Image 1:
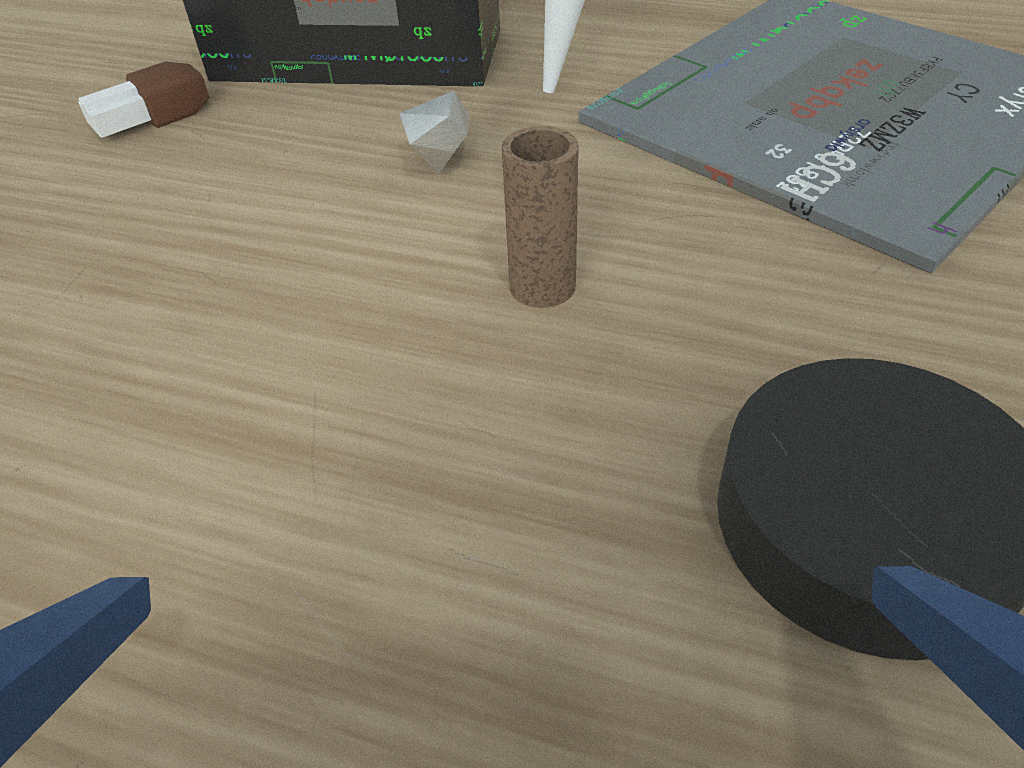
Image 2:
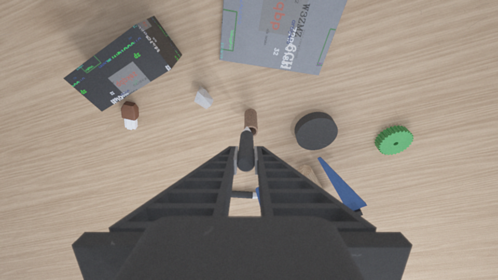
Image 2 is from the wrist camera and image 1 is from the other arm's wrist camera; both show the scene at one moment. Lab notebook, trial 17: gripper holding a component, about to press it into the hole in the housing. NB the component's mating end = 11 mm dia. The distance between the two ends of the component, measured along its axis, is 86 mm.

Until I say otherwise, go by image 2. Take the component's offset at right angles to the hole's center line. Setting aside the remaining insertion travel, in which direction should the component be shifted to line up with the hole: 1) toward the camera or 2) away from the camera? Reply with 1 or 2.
2
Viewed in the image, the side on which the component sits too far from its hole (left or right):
Left
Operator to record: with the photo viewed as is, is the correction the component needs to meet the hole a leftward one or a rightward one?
Rightward
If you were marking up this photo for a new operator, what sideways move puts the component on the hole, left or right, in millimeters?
Right, 4 mm
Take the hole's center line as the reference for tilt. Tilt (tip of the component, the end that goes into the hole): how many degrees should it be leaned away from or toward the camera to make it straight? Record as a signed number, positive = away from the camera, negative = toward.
-21°
